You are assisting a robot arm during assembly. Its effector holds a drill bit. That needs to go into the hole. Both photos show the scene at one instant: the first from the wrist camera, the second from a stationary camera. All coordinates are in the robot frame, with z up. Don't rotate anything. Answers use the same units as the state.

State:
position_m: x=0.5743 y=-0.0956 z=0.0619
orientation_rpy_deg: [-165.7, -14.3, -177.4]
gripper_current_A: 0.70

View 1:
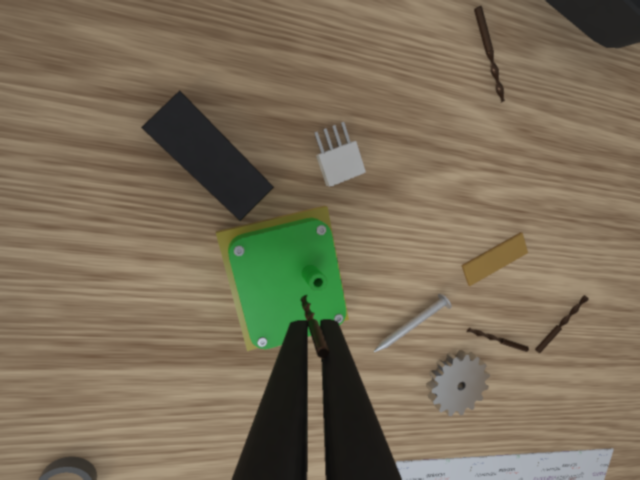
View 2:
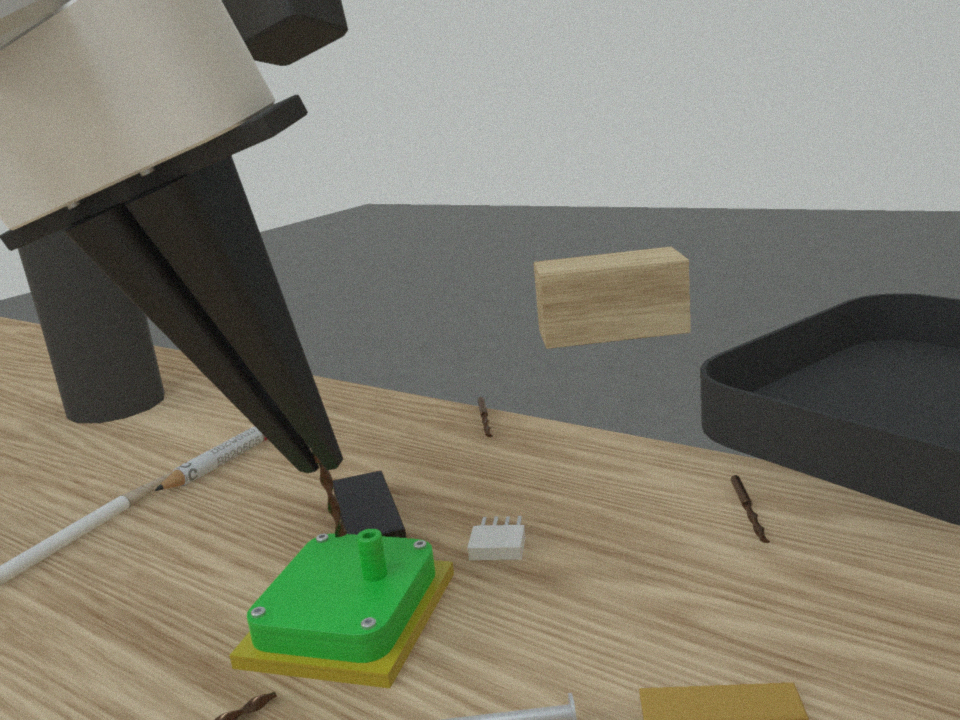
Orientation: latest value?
[-165.7, -14.3, -177.4]
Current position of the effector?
x=0.5743 y=-0.0956 z=0.0619
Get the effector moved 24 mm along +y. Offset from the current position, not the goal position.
x=0.0000 y=0.0240 z=0.0000
